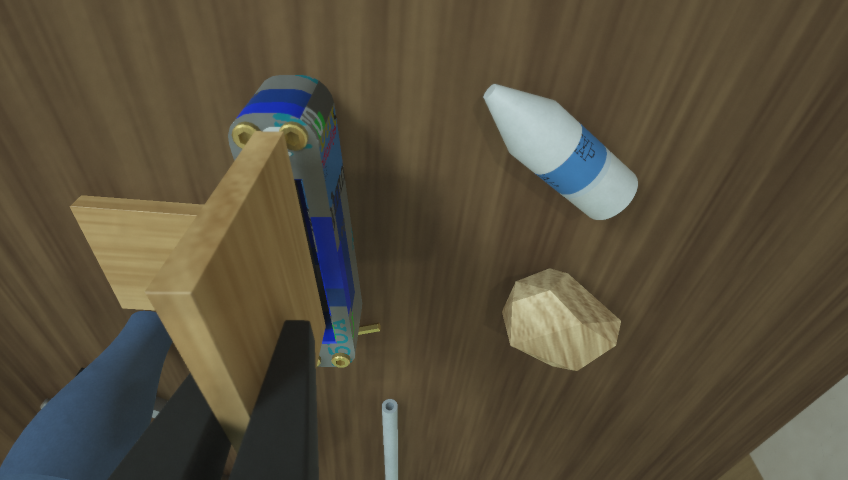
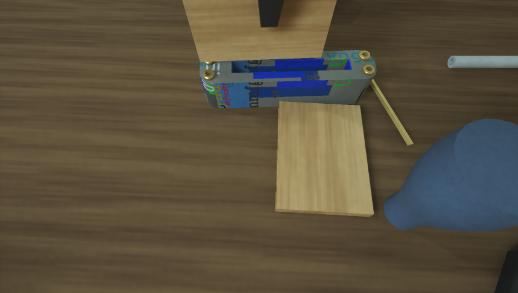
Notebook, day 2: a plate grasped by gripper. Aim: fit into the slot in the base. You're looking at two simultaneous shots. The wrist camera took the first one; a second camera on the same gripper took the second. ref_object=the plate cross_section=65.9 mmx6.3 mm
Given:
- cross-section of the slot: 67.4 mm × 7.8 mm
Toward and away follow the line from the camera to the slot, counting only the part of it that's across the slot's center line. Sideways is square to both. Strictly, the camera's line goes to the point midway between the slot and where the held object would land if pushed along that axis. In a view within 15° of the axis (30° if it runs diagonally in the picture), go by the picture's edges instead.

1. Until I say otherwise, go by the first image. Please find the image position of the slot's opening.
(307, 275)
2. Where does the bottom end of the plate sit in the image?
(296, 245)
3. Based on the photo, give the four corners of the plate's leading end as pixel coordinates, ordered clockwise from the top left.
(255, 130), (283, 130), (325, 325), (305, 325)
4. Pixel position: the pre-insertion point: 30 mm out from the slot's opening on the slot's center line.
(284, 358)
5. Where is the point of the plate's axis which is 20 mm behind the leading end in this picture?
(277, 300)
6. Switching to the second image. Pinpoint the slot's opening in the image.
(291, 65)
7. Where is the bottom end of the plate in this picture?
(260, 55)
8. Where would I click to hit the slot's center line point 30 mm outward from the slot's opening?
(298, 20)
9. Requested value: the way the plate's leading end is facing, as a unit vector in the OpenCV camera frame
[0.01, 0.43, 0.90]
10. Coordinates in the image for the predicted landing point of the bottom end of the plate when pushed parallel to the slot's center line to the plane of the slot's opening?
(260, 64)
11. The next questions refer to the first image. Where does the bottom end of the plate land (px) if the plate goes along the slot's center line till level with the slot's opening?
(302, 229)
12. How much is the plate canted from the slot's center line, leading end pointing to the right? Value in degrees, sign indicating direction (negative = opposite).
1
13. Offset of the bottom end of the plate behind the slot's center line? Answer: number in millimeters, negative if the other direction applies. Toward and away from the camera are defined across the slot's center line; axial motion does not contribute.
-17.0
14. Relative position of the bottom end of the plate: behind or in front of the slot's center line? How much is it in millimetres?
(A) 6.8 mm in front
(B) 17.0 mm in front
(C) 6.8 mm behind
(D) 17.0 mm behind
B
